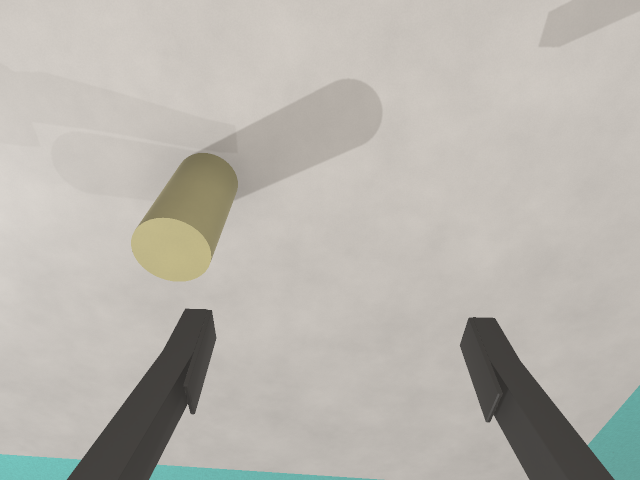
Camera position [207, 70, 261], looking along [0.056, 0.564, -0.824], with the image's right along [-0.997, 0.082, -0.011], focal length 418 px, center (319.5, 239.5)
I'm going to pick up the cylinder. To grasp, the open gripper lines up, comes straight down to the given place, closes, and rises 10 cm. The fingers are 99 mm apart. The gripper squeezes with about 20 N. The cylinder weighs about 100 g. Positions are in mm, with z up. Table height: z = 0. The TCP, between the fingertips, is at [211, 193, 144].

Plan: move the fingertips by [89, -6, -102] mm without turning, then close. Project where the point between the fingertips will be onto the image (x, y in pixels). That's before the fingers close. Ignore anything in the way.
[187, 202]

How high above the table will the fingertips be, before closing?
42 mm

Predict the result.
It's held firmly, and lifts cleanly.

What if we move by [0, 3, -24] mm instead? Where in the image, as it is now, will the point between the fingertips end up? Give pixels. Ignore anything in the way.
[338, 292]

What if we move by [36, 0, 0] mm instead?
[250, 332]

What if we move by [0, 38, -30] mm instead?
[341, 337]

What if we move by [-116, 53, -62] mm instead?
[543, 302]

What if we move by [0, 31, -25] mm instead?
[341, 335]

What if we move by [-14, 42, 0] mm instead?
[375, 391]

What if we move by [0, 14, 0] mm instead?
[341, 352]

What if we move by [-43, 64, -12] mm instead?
[432, 395]
